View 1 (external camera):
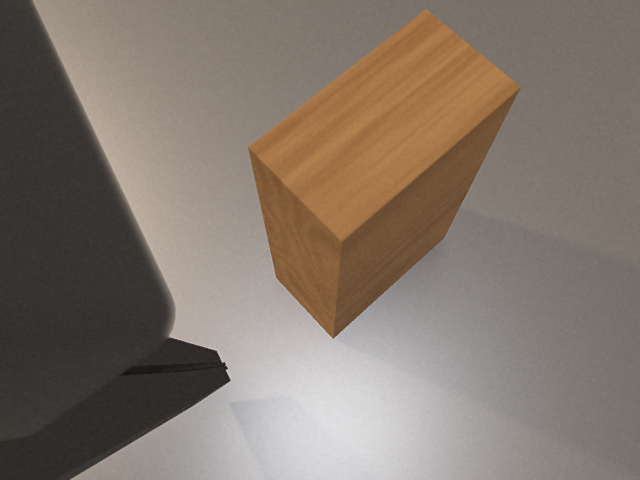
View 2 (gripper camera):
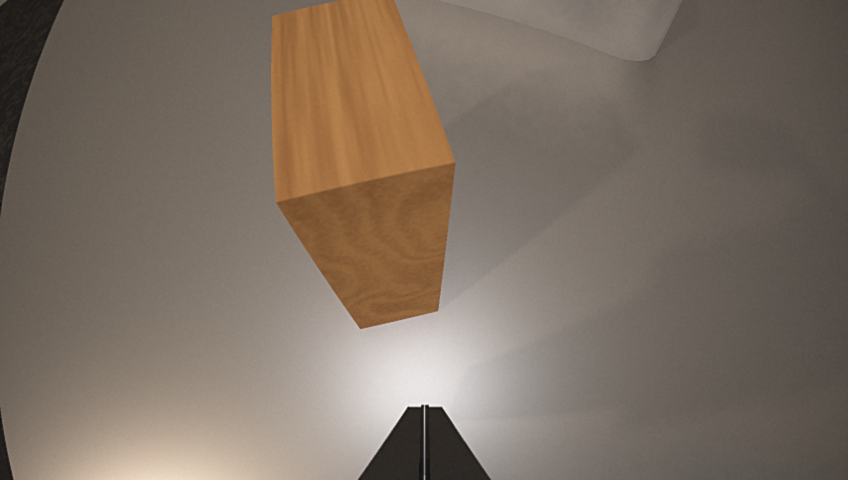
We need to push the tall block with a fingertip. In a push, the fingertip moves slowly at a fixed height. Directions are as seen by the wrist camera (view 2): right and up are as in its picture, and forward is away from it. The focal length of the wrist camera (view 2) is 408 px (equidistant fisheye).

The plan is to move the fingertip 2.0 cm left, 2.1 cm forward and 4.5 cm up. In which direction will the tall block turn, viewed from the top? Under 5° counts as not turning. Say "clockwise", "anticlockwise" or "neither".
clockwise

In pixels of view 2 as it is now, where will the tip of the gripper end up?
(369, 279)

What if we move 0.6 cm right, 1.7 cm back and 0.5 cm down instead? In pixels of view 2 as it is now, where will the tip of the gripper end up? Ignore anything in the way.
(445, 464)

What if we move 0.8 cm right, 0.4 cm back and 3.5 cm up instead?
(452, 324)

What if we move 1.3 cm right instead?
(466, 424)
